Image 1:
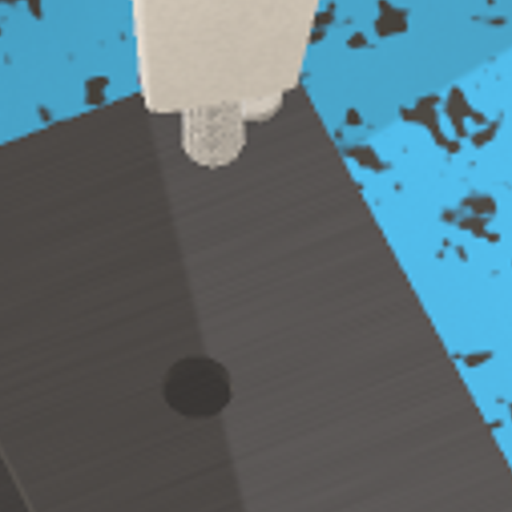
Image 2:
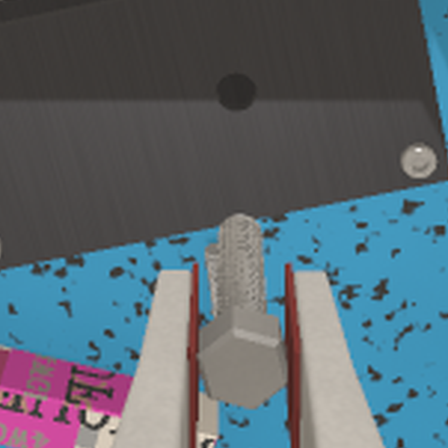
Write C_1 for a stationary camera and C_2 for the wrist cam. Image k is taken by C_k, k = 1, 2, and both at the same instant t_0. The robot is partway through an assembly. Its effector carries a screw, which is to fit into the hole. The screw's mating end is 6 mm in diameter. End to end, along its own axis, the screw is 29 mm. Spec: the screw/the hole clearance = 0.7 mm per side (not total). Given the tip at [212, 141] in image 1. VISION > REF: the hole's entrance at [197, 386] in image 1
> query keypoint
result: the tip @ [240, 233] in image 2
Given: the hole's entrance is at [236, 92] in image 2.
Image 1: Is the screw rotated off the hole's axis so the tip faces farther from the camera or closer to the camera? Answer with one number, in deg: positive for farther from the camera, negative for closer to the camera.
0
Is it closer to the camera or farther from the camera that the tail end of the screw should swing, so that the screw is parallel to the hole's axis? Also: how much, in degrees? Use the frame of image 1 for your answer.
0°
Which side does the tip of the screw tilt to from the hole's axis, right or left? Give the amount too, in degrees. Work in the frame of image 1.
0°
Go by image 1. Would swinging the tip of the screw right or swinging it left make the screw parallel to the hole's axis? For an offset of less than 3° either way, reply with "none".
none
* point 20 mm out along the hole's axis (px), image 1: [203, 289]
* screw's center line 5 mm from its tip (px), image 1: [214, 113]
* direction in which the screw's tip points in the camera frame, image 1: [-0.04, 0.39, 0.92]
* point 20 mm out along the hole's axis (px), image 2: [237, 141]
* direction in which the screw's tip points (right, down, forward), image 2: [0.02, -0.27, 0.96]
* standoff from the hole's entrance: 48.0 mm
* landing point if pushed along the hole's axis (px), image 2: [236, 92]
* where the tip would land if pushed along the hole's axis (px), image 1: [198, 386]
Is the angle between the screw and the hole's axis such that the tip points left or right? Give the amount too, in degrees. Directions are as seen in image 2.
0°
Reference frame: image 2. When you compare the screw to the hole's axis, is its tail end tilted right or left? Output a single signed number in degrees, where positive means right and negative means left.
0
